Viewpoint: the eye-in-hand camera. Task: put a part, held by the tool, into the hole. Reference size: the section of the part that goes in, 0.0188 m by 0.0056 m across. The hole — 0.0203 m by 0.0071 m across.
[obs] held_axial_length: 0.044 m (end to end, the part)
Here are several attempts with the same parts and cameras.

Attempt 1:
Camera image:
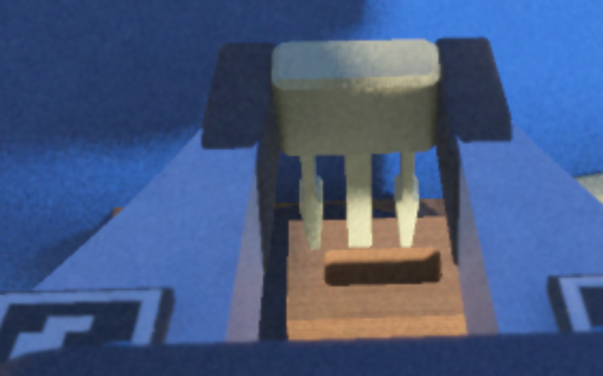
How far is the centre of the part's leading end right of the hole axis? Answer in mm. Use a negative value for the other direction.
-4

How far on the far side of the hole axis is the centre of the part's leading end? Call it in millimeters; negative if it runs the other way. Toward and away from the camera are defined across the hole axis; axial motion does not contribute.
0

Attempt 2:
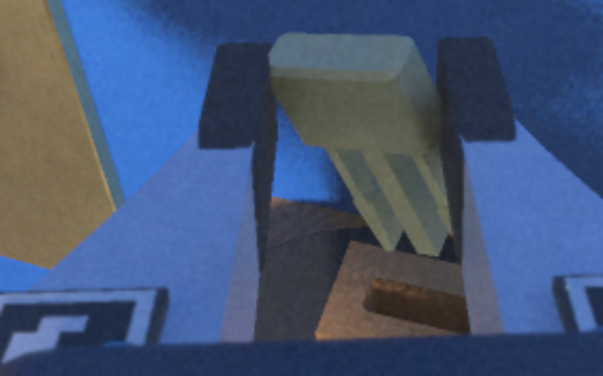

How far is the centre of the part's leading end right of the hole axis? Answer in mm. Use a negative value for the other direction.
3

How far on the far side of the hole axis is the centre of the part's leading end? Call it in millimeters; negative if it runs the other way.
-1

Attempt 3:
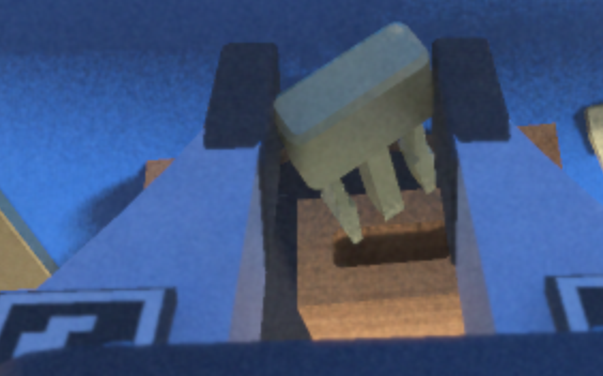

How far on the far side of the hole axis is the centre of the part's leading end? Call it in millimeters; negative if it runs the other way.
5

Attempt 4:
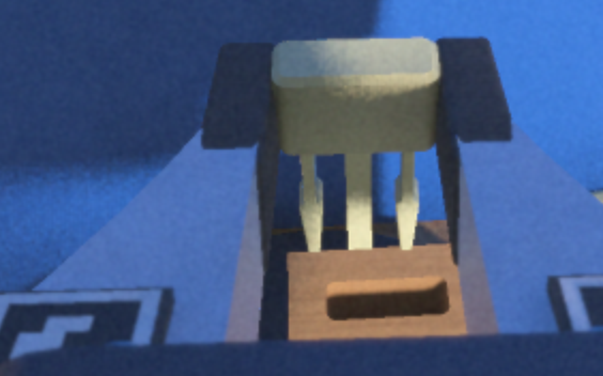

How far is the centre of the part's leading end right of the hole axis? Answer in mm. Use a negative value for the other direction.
-4

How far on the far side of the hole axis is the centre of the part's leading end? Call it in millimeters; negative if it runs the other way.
7

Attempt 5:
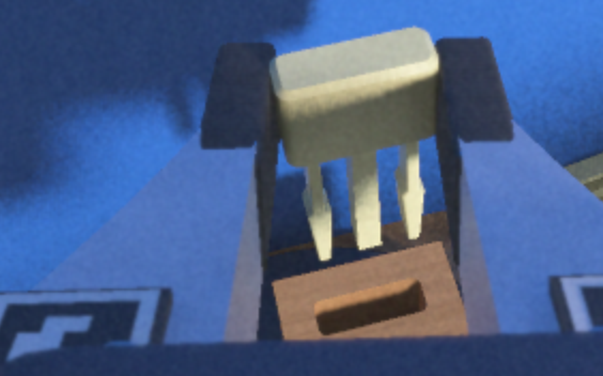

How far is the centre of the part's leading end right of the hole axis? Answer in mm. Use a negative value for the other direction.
0

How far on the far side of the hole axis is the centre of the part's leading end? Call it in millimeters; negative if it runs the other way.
-1

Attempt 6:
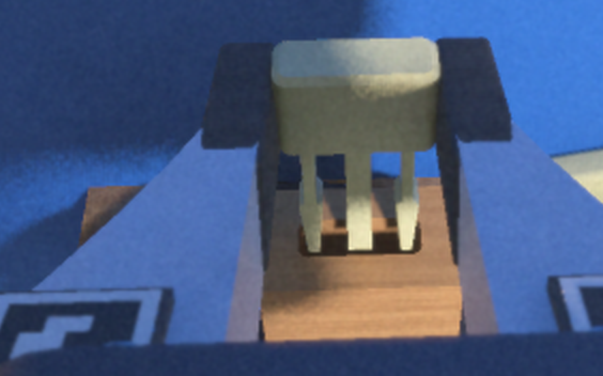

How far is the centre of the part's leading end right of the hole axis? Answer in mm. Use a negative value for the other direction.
0

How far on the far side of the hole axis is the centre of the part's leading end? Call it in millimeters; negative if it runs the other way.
0

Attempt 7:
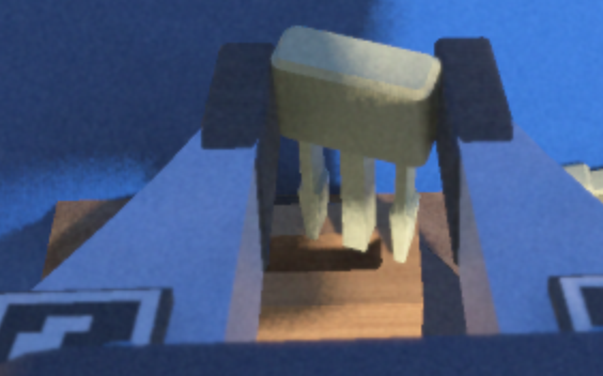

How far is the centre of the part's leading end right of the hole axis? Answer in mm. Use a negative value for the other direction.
7

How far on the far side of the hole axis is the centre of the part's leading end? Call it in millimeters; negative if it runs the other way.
2

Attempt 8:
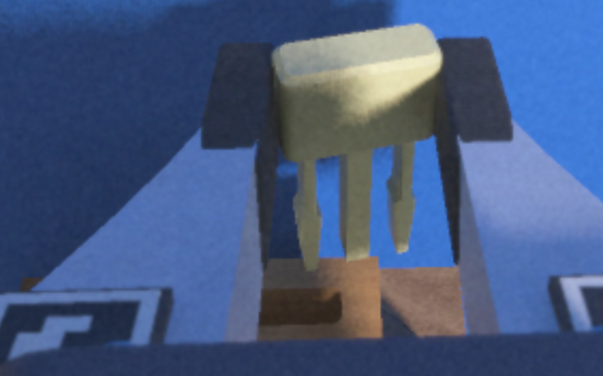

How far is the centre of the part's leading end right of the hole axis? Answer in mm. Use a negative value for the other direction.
13

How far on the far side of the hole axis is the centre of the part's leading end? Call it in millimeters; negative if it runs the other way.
7
